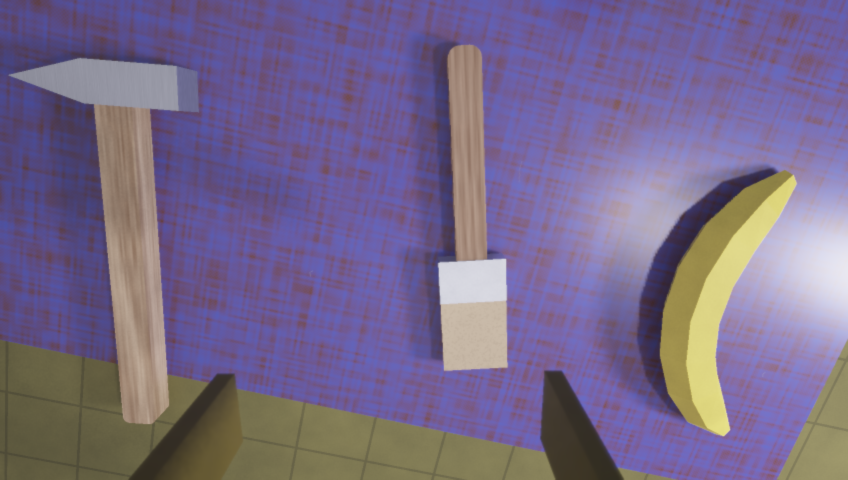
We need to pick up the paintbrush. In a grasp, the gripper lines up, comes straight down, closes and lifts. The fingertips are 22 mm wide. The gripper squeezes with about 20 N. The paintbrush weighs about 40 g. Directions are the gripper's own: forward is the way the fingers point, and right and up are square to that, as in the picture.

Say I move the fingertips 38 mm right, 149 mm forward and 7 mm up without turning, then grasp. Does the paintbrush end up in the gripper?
Yes.

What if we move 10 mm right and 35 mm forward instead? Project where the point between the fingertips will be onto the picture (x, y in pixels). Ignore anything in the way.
[425, 346]

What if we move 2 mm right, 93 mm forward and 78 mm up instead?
[405, 125]

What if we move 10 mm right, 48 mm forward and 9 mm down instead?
[426, 351]

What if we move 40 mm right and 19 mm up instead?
[535, 340]
